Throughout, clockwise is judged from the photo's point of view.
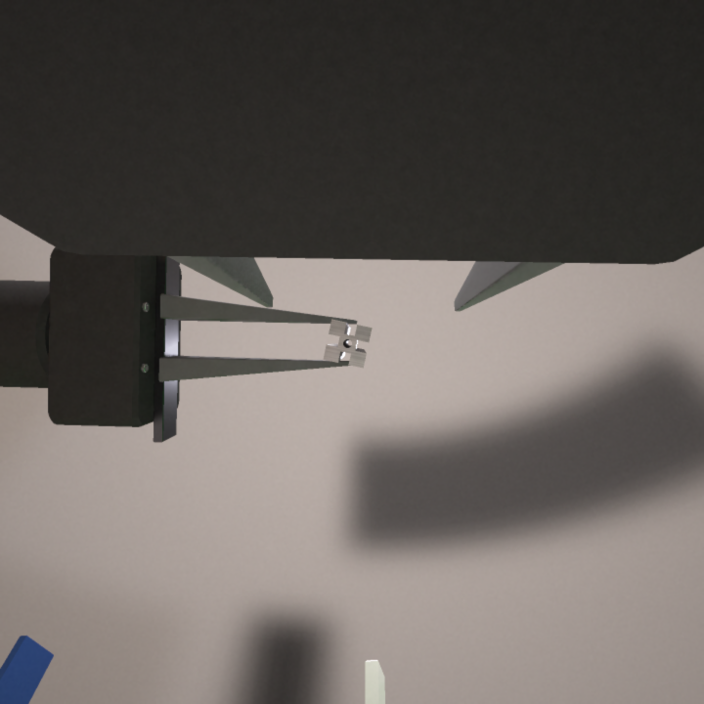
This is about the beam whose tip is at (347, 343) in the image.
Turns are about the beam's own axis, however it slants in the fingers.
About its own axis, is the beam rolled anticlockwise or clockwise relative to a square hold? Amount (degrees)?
11° clockwise
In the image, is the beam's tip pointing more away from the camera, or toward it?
toward
